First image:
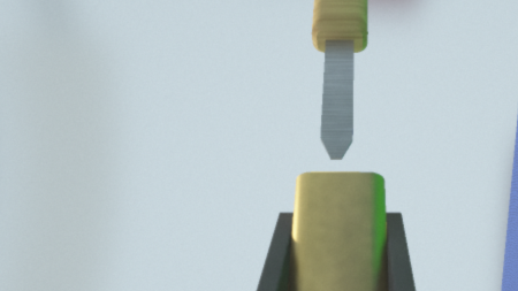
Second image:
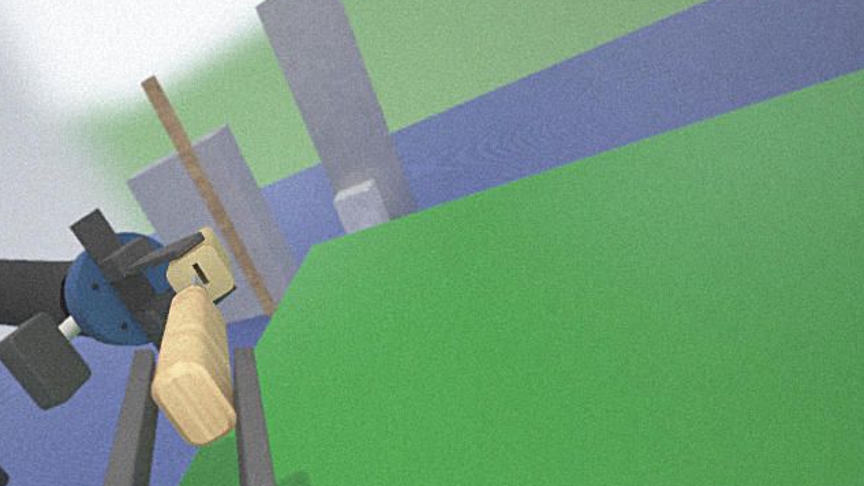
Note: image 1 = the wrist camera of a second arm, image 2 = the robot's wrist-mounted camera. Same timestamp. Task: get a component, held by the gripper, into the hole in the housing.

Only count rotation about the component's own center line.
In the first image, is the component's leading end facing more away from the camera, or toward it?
Toward

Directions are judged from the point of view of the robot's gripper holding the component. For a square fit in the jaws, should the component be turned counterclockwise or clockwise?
Clockwise
